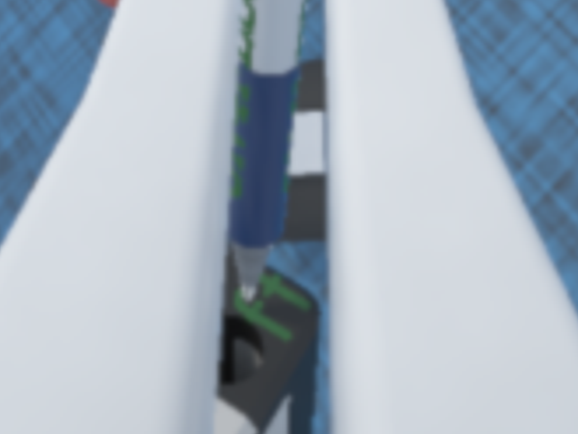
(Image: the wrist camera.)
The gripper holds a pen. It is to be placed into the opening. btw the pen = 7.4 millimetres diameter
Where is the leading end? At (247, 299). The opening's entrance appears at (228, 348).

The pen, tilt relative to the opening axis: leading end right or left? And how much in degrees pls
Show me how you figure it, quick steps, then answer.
Leading end at (247, 299)
30 mm back along its center line: (262, 128)
If it were straight, that would be at (248, 153)
The difference has a component of 13.8 px right
At about 8.57 px/mm, that's 13.8 / 8.57 = 1.6 mm
Its back end leans asin(1.6 / 30) = 3° that way, so its leading end points left
=> left, 3°
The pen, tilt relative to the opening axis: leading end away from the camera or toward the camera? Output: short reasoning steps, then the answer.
If it were straight, the pen would be seen about 30° from end-on
It's seen about 37° from end-on
Its back end leans 37 - 30 = 7° away from the camera, so its leading end points toward the camera
=> toward
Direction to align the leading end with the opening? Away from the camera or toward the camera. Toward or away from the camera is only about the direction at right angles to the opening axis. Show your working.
Leading end at (247, 299), opening at (228, 348)
Gap along the axis ≈ 1.8 mm
Pushed straight in, it lands at (247, 307)
Its miss has a component of 40.8 px away from the camera
Scale that way ≈ 7.74 px/mm
Offset = 40.8 / 7.74 = 5.3 mm
=> toward
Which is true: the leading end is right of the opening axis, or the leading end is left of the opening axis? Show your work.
Leading end at (247, 299), opening at (228, 348)
Gap along the axis ≈ 1.8 mm
Pushed straight in, it lands at (247, 307)
Its miss has a component of 19.0 px right
Scale that way ≈ 7.82 px/mm
Offset = 19.0 / 7.82 = 2.4 mm
=> right
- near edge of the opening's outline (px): (228, 385)
